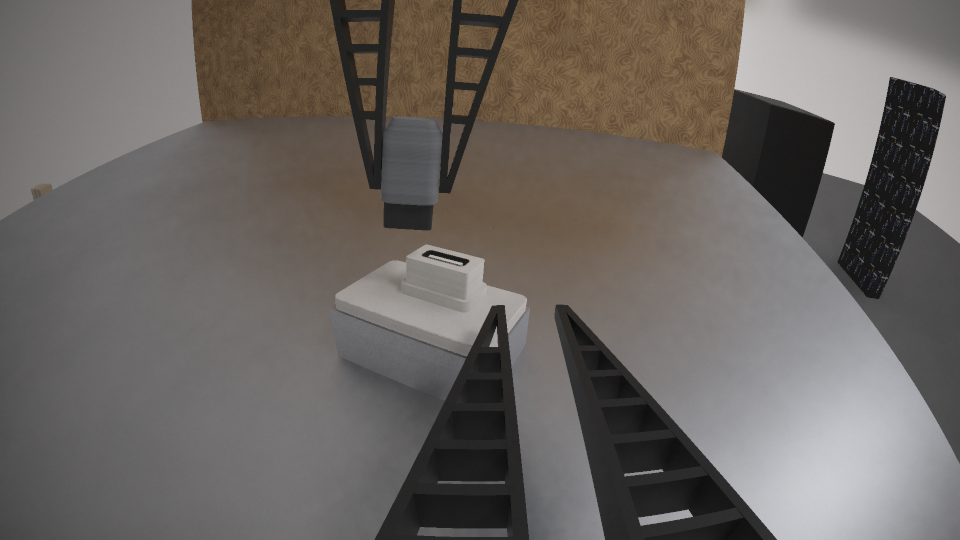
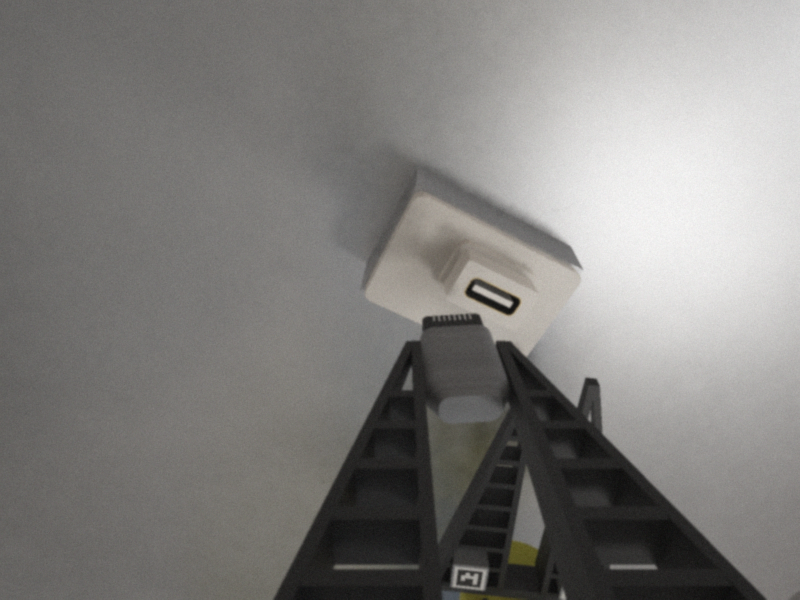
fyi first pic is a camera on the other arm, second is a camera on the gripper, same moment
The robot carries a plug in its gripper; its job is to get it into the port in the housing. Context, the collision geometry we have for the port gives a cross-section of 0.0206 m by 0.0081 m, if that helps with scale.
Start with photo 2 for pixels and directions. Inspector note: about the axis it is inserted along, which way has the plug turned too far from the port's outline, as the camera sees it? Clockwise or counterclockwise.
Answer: counterclockwise
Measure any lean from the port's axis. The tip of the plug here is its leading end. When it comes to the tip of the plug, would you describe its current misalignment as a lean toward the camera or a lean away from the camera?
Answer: Toward
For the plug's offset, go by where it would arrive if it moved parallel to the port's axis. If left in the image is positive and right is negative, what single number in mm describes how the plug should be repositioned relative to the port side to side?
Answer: -16.3 mm
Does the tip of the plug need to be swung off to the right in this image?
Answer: Yes.
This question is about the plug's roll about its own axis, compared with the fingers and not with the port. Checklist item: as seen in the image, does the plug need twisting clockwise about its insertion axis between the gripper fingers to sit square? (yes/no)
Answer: Yes
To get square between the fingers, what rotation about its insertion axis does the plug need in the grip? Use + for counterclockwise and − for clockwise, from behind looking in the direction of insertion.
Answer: -3.2°
